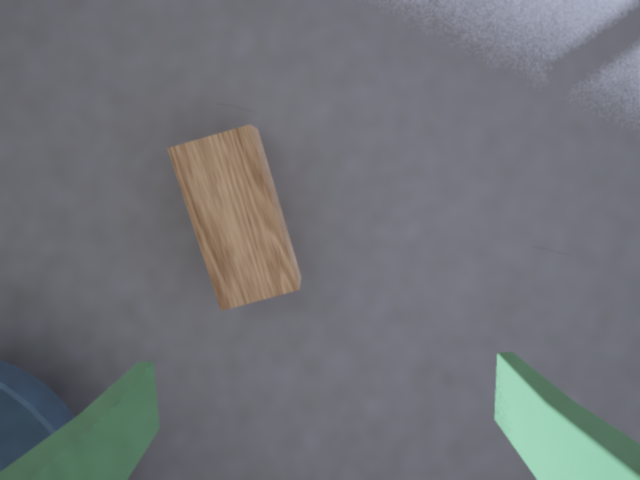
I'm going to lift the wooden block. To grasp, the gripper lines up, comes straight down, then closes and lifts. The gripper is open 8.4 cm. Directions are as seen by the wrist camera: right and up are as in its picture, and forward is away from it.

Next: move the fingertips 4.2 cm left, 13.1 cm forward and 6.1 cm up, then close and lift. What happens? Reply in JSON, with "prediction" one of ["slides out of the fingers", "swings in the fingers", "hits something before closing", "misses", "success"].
{"prediction": "success"}
